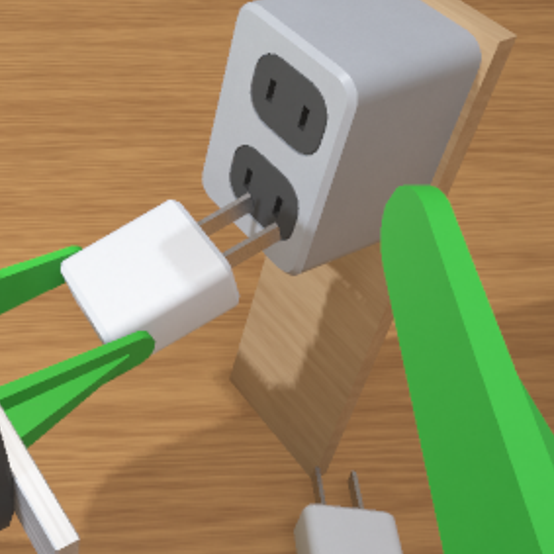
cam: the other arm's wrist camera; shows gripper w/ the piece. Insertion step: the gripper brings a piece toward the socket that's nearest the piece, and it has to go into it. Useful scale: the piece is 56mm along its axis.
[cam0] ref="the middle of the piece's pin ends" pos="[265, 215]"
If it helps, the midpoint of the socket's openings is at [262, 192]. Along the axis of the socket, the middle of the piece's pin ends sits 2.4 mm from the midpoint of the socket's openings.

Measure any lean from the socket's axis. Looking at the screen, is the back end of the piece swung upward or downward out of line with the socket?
downward
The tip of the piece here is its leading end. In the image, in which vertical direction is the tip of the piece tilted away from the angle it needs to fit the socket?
Up
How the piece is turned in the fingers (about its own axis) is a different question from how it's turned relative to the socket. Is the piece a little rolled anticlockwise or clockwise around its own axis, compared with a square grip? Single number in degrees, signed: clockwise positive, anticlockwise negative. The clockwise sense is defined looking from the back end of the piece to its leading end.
-3
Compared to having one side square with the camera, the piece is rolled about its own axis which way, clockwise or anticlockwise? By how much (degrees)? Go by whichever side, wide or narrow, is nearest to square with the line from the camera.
anticlockwise, 35°
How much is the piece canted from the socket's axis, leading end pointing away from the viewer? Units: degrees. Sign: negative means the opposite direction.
-21
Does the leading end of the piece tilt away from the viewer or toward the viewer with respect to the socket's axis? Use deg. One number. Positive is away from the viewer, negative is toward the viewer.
-21
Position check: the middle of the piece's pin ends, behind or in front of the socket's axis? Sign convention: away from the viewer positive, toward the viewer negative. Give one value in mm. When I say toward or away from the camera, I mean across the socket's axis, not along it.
-0.9
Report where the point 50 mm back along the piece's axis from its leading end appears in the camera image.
[107, 306]
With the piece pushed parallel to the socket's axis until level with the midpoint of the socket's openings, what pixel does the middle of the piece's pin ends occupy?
[272, 212]
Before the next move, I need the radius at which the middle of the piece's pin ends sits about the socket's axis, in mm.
6.1 mm
